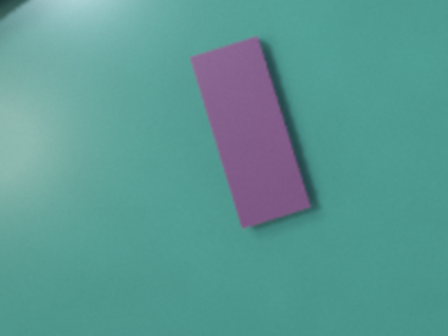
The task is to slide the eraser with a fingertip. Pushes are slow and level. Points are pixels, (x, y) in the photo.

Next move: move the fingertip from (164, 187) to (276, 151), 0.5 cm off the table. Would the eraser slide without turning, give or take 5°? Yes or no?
No
